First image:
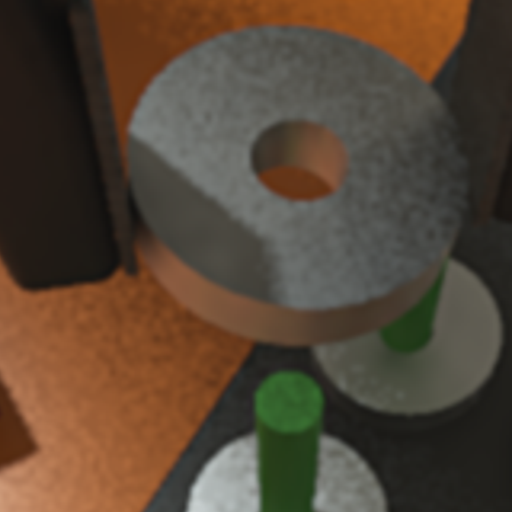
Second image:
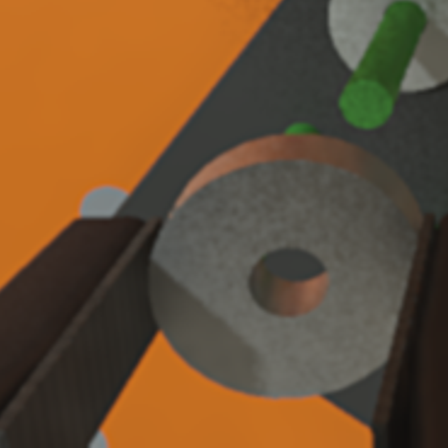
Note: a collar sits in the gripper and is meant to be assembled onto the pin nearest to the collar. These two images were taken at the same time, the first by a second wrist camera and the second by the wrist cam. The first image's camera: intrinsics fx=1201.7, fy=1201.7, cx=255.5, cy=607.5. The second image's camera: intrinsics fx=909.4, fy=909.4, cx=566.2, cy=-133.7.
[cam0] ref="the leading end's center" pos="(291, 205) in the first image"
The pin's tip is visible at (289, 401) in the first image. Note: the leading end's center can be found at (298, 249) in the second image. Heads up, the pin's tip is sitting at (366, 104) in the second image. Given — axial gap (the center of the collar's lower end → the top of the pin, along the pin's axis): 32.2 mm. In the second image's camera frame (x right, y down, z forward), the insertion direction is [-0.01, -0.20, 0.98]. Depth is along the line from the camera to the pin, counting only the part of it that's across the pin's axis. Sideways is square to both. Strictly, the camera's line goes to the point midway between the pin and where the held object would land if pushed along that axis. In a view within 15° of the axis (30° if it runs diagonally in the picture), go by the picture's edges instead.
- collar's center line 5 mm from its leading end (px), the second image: (289, 280)
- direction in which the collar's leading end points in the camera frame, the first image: [-0.09, 0.33, 0.94]
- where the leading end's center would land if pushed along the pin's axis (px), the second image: (365, 104)
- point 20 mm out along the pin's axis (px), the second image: (329, 183)
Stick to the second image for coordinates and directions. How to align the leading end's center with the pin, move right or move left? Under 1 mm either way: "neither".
neither
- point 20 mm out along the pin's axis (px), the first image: (291, 293)
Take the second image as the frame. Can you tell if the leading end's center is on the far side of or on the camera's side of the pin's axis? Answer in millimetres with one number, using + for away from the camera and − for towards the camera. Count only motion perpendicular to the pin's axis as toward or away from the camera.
0.0
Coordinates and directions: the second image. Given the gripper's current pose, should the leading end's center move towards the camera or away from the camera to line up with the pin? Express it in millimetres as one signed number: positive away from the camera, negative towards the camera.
0.0
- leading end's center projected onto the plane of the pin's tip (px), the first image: (288, 402)
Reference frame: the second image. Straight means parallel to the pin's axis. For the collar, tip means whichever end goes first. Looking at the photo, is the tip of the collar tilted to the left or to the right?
To the left.
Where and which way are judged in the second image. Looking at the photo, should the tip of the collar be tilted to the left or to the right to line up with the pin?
To the right.
